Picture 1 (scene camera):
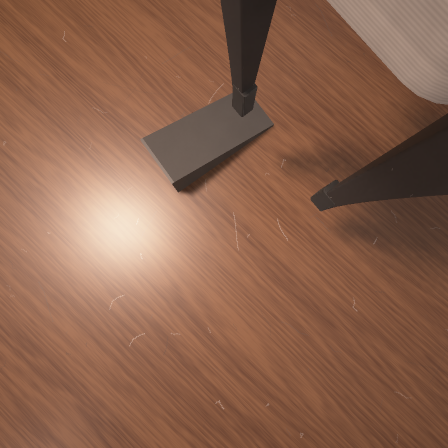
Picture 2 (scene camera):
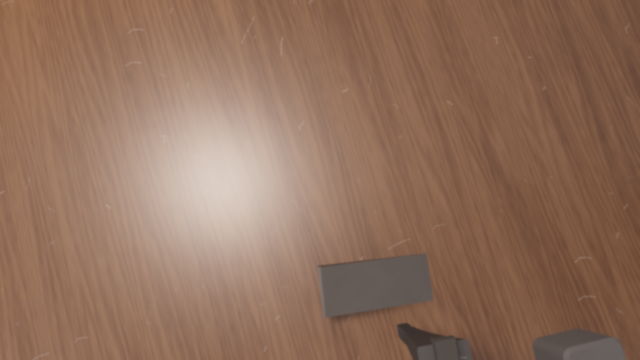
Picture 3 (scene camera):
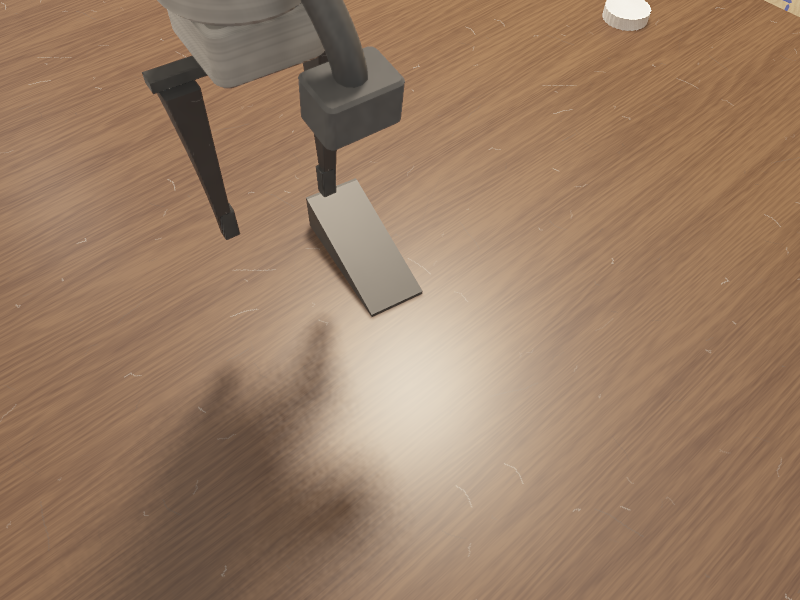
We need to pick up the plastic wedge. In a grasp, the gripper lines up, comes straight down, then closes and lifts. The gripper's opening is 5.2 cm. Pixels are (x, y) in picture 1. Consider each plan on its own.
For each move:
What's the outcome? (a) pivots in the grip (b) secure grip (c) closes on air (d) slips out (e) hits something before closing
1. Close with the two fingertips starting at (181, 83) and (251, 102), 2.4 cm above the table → c
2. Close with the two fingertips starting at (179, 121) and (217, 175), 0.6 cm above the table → b
